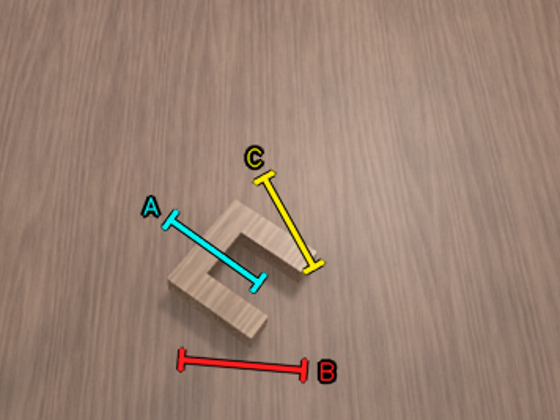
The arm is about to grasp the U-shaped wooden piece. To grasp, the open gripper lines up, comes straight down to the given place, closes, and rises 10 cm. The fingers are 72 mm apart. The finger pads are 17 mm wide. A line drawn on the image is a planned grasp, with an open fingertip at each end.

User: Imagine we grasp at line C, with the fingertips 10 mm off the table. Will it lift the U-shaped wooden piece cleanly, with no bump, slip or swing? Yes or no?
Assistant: No
